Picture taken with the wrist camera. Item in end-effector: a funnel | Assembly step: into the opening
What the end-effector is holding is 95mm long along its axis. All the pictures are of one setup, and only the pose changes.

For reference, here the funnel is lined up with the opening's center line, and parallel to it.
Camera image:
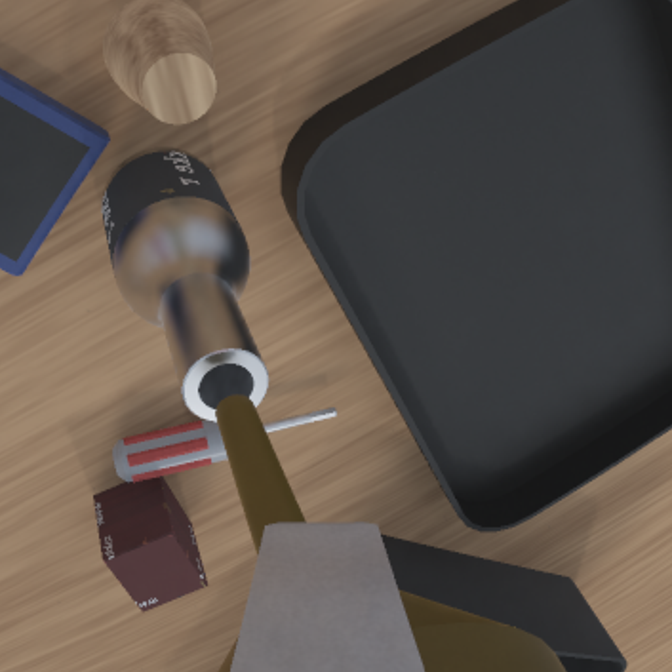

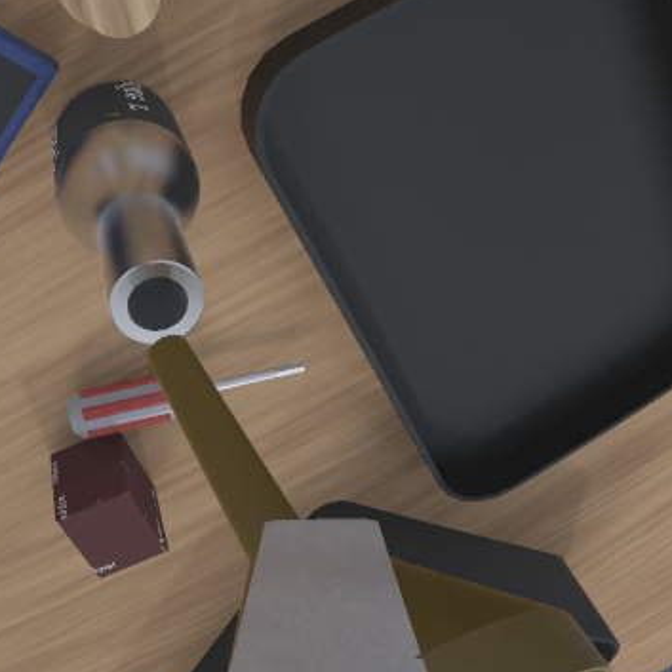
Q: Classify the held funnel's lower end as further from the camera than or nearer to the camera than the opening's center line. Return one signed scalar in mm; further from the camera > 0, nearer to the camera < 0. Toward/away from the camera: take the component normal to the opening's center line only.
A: +4.9
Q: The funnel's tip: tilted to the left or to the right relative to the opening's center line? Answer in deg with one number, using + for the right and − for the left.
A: -10
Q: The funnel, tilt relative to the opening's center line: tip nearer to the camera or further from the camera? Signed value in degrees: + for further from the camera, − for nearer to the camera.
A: -13

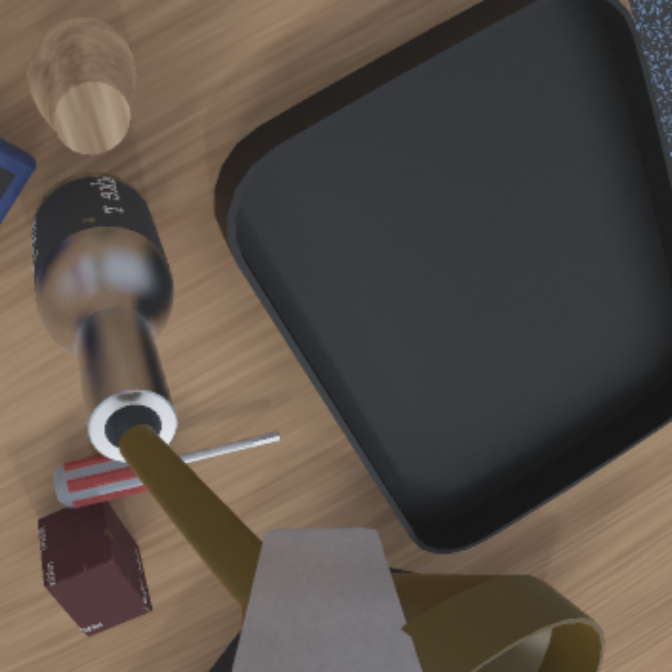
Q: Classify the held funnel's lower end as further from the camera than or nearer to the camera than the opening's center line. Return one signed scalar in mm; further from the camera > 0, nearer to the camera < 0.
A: -2.2
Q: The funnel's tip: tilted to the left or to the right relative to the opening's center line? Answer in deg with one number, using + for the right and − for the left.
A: -18

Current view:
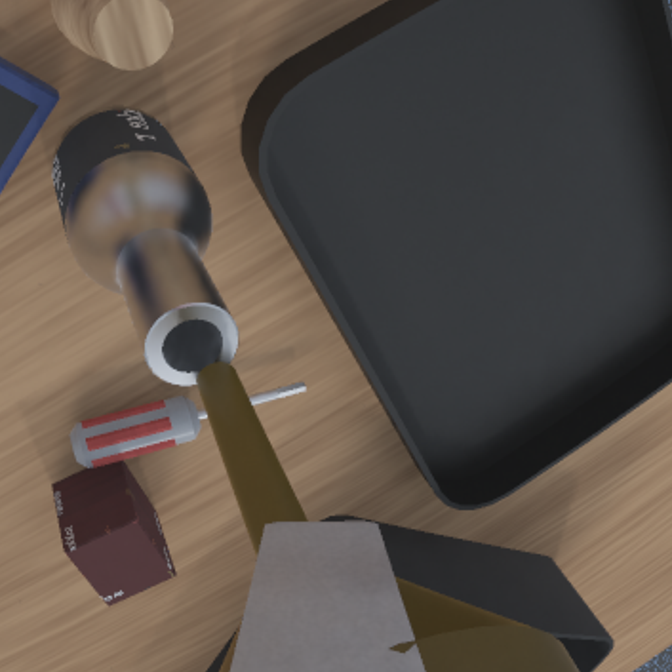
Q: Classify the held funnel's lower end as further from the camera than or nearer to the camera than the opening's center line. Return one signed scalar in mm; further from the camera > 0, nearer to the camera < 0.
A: +8.8
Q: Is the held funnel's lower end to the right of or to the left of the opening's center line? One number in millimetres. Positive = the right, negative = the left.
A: +1.7
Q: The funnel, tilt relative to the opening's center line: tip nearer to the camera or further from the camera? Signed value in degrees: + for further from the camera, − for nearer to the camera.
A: -5

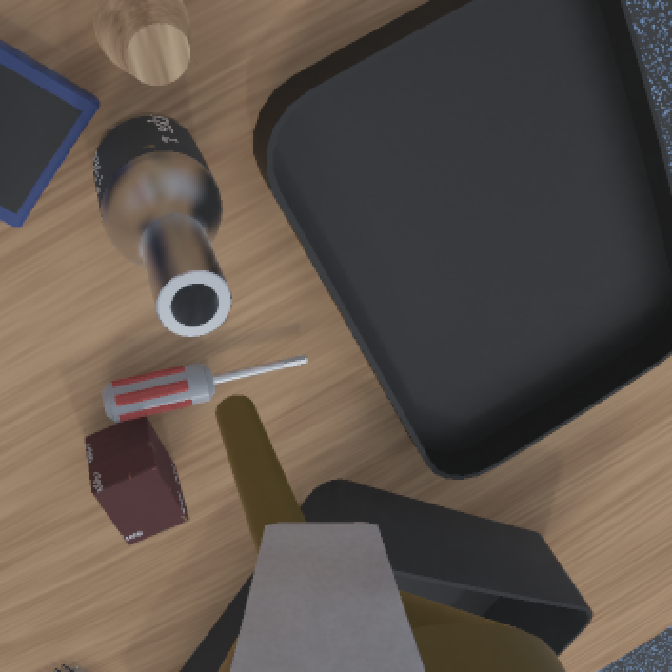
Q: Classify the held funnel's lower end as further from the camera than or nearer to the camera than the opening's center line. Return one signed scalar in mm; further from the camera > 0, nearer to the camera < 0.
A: +0.1
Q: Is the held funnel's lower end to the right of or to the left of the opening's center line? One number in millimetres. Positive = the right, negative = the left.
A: +0.4
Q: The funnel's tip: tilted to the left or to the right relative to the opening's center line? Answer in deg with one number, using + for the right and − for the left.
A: 0
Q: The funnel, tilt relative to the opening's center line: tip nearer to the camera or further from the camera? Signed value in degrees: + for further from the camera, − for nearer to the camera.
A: 0

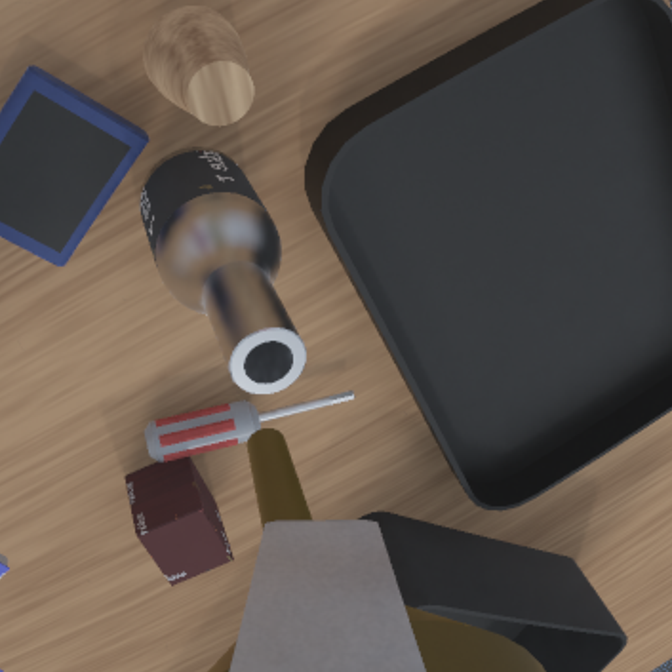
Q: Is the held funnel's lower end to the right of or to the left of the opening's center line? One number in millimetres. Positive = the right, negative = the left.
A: -7.9
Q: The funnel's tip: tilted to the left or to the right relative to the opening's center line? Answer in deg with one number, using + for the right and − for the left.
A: +4
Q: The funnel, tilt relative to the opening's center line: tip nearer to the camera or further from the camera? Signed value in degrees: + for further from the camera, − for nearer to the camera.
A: +7

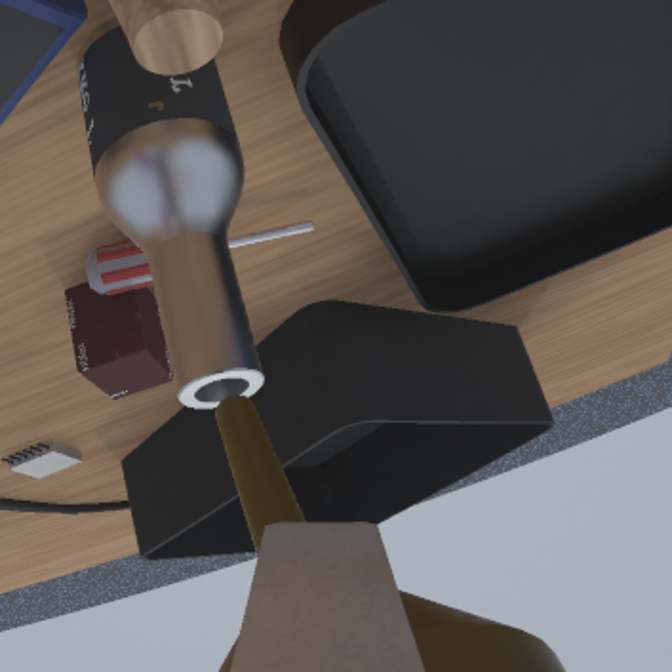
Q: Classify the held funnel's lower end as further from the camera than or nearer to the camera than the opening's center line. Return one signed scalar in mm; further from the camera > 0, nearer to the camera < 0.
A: -5.3
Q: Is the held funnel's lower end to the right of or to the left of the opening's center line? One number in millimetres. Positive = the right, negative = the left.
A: +1.7
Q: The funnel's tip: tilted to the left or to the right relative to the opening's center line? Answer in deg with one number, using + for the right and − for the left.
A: -3
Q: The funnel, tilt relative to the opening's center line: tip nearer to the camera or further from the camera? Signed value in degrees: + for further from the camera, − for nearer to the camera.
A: +30

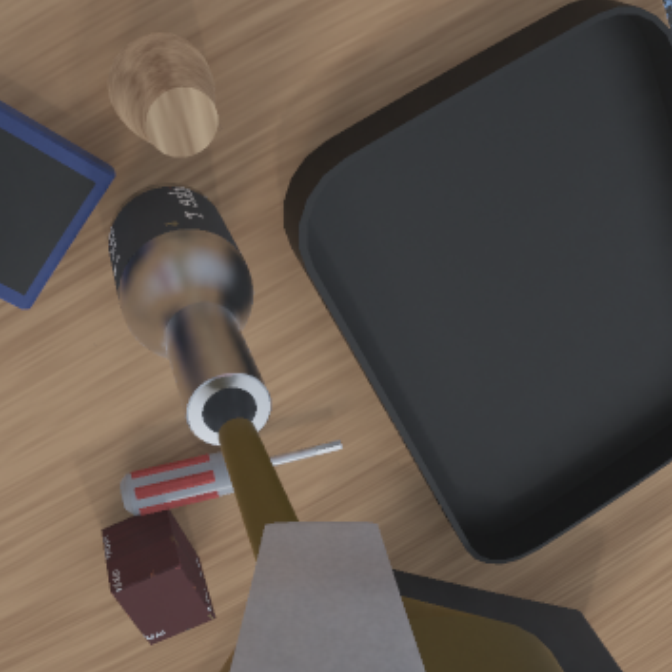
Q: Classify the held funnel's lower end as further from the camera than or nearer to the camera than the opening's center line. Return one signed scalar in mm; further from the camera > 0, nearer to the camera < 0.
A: +0.3
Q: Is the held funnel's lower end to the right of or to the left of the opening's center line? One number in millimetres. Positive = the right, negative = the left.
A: -0.2
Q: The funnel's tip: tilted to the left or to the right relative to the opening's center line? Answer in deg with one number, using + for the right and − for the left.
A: 0
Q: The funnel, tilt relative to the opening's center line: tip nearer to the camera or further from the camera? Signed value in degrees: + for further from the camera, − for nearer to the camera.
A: 0
